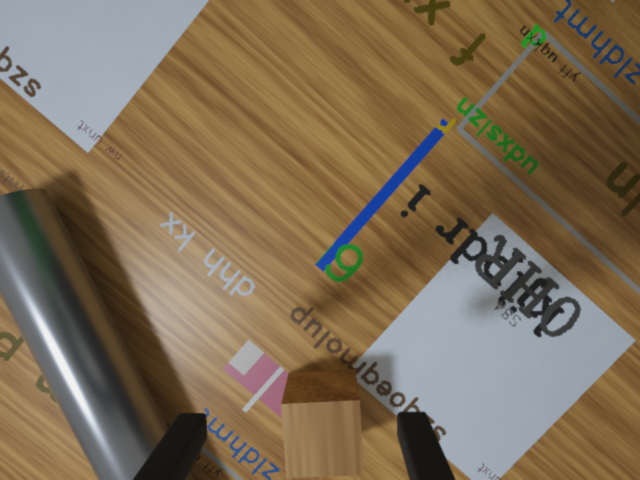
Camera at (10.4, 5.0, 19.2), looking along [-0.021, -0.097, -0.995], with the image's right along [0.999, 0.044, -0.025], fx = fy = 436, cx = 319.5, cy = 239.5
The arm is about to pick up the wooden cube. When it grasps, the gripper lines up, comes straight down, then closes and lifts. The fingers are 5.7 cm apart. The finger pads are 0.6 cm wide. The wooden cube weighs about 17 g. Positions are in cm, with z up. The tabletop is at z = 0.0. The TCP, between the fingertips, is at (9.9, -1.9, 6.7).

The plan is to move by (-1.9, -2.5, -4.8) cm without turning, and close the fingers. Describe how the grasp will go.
A finger hits the wooden cube on the way in.
